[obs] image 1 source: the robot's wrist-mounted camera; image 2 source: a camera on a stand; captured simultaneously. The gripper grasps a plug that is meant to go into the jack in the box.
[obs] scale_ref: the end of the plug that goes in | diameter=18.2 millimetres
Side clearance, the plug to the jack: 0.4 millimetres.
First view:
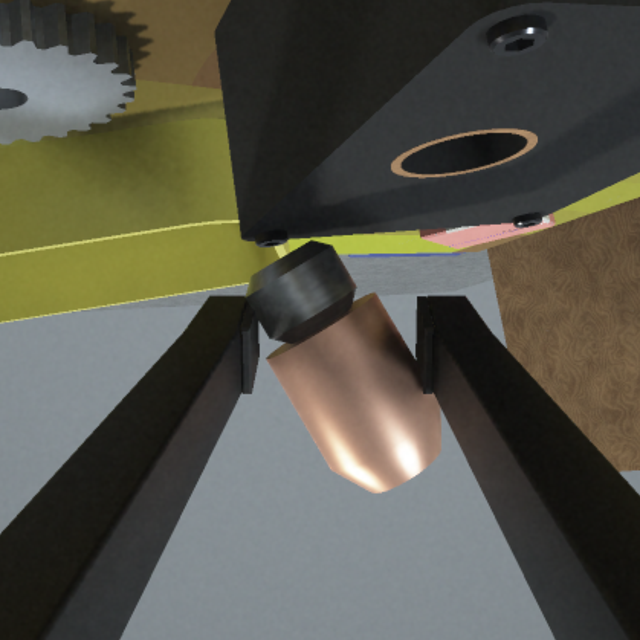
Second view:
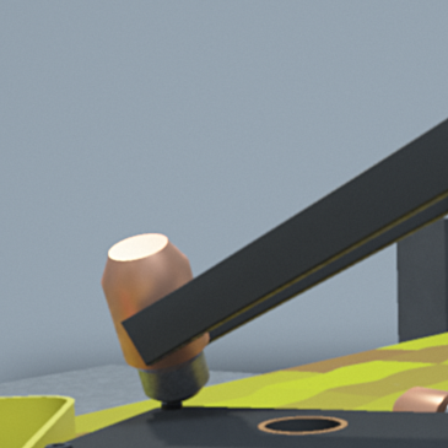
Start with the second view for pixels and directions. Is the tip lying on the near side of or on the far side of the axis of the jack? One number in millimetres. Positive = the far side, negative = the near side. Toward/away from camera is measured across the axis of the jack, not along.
30.5

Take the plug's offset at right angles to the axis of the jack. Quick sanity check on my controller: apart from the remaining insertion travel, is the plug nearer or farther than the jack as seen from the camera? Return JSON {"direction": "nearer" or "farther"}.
{"direction": "farther"}

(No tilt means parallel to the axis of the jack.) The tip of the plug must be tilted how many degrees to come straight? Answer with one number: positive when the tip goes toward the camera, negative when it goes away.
+22°

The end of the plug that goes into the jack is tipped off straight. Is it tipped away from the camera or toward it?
away

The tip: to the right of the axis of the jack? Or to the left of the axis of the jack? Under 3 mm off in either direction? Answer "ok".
left

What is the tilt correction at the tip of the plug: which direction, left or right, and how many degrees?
Left, 11°

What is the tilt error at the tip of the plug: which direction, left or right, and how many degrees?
Right, 11°

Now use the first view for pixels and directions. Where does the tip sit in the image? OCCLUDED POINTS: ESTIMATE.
[281, 258]

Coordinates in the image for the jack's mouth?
[463, 154]

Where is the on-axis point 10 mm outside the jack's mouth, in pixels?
[476, 219]

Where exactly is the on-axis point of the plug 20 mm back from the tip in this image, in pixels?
[338, 354]

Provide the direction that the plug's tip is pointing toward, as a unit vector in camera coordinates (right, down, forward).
[-0.51, -0.86, 0.05]

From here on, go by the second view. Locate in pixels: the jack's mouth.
[302, 424]

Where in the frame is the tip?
[179, 390]

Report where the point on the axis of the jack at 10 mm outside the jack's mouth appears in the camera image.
[301, 384]

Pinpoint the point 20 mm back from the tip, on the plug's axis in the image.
[161, 327]

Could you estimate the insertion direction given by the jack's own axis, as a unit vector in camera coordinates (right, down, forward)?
[0.02, 1.00, 0.08]

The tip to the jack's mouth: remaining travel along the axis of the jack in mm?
5.1 mm

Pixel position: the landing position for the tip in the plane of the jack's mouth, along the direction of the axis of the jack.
[180, 409]

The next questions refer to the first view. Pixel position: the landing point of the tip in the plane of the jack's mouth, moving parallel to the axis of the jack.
[277, 230]

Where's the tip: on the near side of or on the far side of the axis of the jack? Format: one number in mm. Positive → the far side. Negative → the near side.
29.9

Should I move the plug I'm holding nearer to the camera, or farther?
I should move it nearer.
